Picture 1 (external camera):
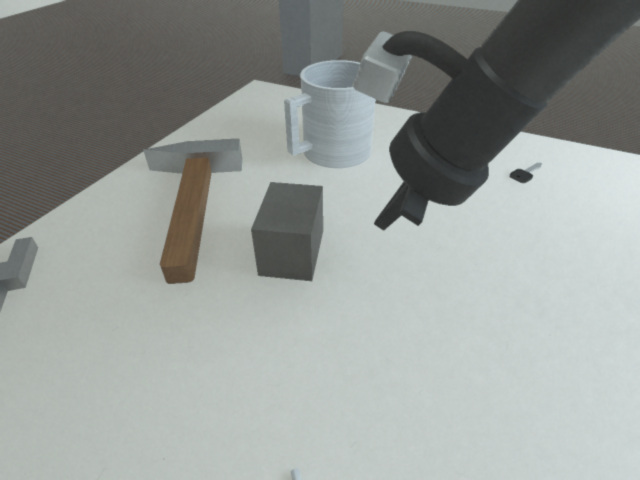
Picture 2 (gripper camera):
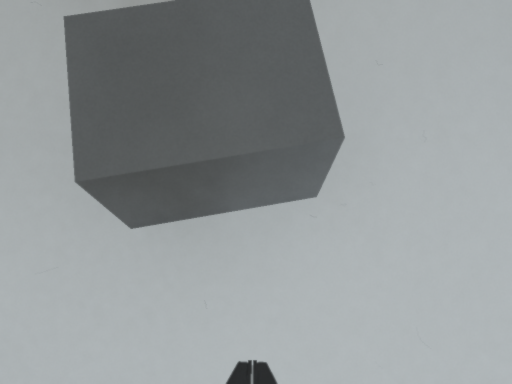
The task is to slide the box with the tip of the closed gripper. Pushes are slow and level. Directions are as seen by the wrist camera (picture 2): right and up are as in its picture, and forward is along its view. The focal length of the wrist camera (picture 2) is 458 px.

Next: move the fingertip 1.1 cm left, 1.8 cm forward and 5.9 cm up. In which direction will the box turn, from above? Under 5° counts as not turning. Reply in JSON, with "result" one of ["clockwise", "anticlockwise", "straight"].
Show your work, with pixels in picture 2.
The push goes from [252, 379] to [213, 146].
In picture 2, it goes mostly up.
The center of mass is at [208, 119]. Projected to the push's height, it's at [203, 99].
The push's line passes through the center of mass.
Pushing up, through the center of mass, slides it with almost no turn.
Answer: {"result": "straight"}

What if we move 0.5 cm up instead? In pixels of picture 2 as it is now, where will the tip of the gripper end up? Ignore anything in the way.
[252, 360]
